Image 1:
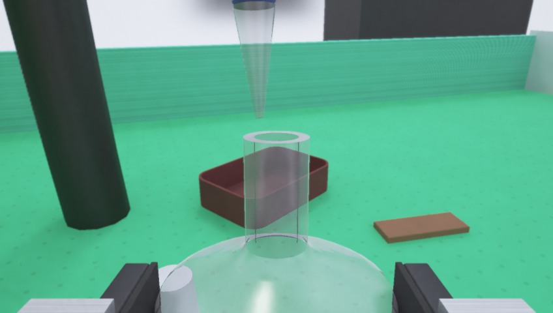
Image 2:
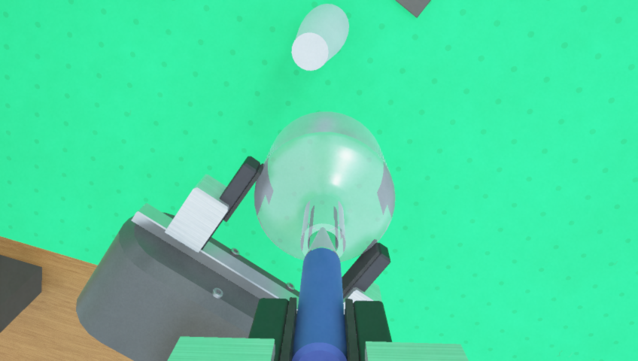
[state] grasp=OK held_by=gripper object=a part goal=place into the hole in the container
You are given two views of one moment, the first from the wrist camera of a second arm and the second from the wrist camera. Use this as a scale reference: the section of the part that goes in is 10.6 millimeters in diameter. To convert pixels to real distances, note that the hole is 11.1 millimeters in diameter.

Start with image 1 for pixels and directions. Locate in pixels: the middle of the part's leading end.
(259,118)

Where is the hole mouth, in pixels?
(276,136)

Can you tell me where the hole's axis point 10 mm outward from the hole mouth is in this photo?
(276,95)

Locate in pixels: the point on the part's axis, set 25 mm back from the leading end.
(254,16)

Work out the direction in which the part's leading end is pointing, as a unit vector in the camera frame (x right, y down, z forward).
[0.04, 0.99, 0.16]

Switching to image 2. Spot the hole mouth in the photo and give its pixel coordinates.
(322,244)

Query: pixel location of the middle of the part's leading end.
(322,230)

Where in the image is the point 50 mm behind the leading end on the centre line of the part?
(320,304)

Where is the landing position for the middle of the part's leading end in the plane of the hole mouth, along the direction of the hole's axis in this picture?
(322,225)

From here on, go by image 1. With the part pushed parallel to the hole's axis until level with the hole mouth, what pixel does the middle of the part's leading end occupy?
(259,132)

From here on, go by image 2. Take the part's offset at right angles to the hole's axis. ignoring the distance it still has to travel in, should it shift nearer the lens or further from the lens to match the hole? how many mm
further from the lens, 7.4 mm

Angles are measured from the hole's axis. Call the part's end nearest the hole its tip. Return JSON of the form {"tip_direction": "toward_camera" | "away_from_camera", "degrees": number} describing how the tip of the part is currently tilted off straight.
{"tip_direction": "away_from_camera", "degrees": 5}

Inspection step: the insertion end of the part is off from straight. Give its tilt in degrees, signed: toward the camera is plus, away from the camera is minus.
-5°

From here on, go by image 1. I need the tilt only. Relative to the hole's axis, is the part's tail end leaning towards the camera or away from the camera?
Away

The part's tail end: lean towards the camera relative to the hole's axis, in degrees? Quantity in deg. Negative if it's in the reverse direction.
-4
